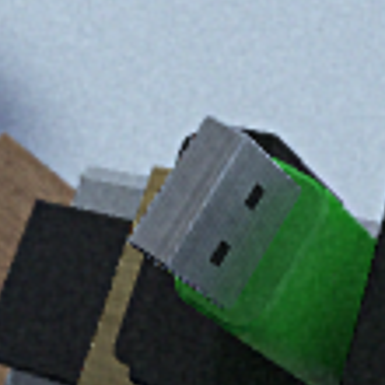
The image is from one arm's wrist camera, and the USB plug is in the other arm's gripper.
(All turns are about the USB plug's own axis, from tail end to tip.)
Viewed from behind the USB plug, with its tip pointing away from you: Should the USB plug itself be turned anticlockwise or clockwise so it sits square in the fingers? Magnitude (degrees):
17 degrees clockwise
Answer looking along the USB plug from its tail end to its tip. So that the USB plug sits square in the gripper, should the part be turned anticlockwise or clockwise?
Clockwise
